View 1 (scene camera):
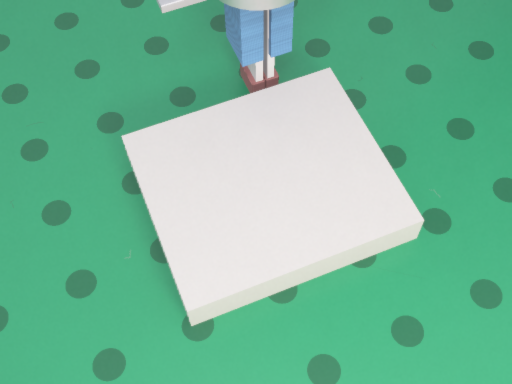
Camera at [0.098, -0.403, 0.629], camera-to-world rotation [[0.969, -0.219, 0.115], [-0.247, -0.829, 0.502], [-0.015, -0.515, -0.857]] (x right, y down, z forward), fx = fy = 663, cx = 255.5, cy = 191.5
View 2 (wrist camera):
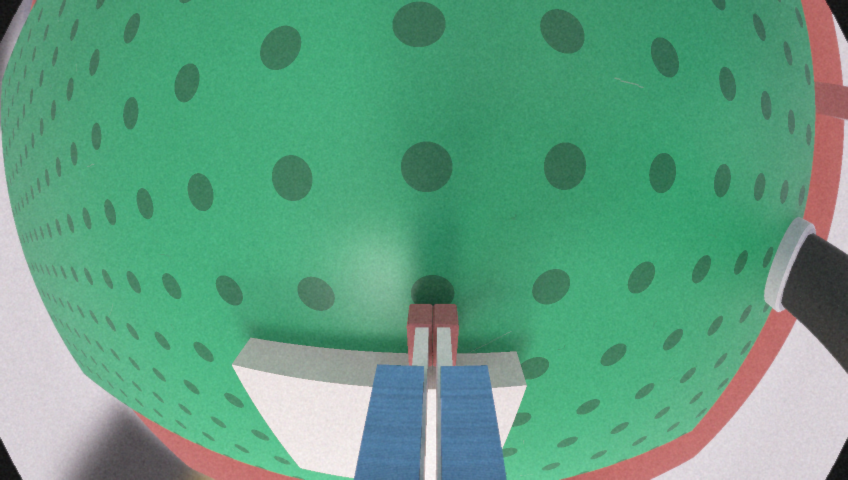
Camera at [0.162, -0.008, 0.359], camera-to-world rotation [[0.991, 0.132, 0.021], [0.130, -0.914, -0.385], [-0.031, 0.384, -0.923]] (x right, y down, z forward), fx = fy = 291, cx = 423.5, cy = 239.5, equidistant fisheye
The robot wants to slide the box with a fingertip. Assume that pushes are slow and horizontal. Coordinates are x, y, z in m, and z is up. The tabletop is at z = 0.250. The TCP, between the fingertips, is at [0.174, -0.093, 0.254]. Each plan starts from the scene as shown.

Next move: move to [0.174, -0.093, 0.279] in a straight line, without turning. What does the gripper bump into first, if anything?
Nothing

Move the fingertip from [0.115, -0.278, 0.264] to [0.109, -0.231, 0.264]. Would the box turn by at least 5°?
Yes.

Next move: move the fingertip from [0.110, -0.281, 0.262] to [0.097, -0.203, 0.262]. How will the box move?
It slides, and turns clockwise by about 30° (seen from above).

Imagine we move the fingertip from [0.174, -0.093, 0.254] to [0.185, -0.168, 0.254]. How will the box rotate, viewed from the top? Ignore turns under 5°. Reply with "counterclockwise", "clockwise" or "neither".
clockwise

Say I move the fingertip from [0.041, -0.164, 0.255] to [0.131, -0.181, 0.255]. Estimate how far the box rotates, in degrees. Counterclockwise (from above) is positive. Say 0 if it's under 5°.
0

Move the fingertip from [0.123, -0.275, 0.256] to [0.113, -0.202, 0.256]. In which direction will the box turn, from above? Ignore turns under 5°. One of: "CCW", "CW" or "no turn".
CW

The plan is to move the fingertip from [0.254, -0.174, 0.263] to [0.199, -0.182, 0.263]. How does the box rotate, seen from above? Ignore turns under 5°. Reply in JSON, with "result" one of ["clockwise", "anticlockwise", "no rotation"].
{"result": "no rotation"}

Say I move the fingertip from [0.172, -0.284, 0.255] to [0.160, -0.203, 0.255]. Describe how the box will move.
It slides along with almost no turn.

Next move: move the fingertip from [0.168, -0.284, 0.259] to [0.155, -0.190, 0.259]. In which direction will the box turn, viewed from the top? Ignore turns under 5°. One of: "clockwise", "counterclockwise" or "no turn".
no turn
